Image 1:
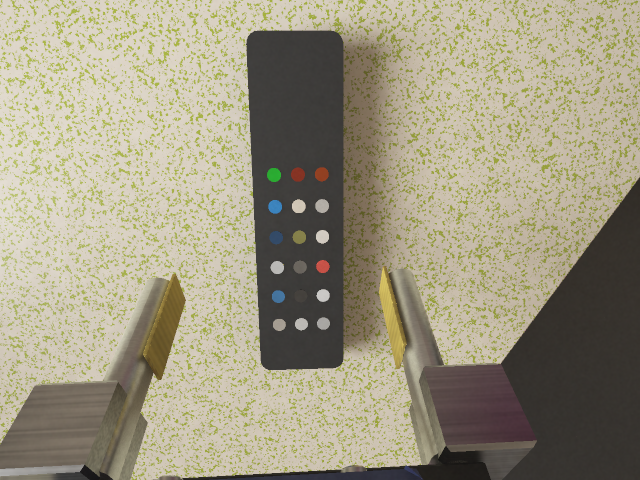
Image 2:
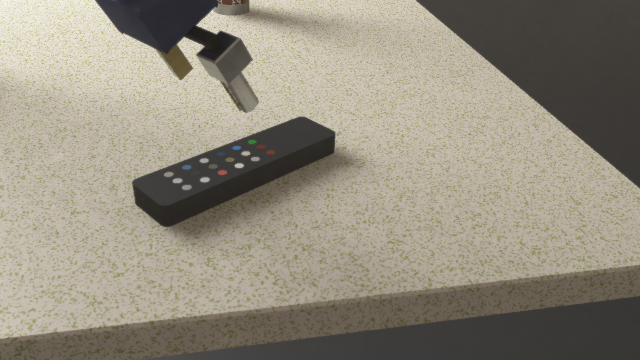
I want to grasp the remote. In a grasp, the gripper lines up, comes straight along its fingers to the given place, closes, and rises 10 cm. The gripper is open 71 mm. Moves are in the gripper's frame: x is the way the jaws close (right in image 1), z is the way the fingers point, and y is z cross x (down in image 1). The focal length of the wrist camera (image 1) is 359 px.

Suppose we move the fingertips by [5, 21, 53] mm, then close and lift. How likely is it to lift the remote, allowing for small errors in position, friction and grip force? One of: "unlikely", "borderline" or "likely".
unlikely
